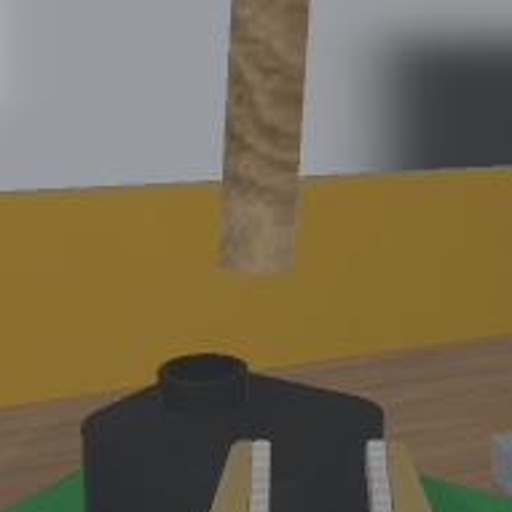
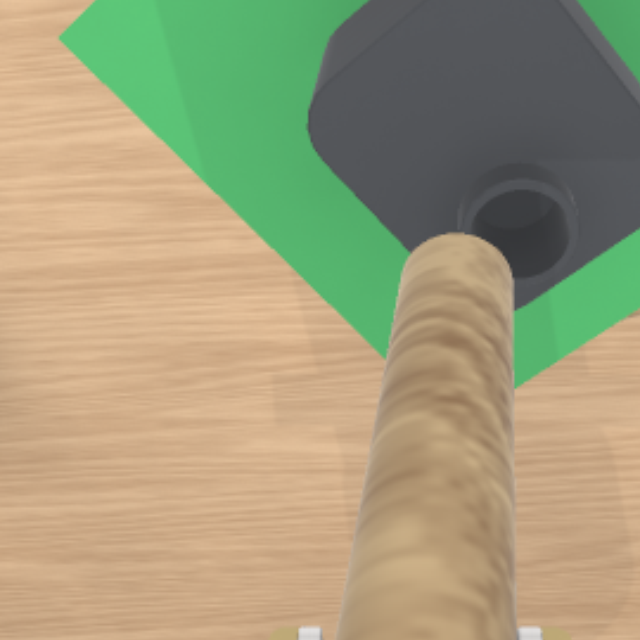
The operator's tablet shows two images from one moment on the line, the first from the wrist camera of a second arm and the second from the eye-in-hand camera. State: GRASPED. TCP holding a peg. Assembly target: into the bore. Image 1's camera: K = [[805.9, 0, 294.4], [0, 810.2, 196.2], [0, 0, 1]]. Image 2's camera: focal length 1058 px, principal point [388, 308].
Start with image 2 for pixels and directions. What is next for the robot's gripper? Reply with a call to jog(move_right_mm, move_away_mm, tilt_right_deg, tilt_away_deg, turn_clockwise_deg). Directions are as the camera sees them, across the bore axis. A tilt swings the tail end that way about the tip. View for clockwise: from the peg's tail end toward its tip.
jog(12.1, 6.1, 3, 2, 0)
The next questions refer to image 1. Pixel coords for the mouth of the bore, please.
[203, 367]
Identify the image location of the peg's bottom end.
[255, 264]
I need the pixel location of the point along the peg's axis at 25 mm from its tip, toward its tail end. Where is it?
[261, 164]
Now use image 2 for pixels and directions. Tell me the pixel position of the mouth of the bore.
[519, 235]
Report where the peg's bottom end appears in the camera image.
[456, 283]
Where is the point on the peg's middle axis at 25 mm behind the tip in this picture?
[449, 364]
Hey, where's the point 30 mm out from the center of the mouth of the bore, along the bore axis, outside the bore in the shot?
[533, 317]
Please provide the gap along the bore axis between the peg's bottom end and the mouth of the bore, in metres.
0.0266
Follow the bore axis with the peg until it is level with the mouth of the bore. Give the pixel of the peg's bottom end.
[453, 213]
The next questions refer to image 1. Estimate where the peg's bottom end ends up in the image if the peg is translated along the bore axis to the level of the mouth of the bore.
[256, 367]
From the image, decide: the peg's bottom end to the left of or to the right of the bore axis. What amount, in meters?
0.0135 m right
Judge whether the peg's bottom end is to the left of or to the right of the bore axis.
Right
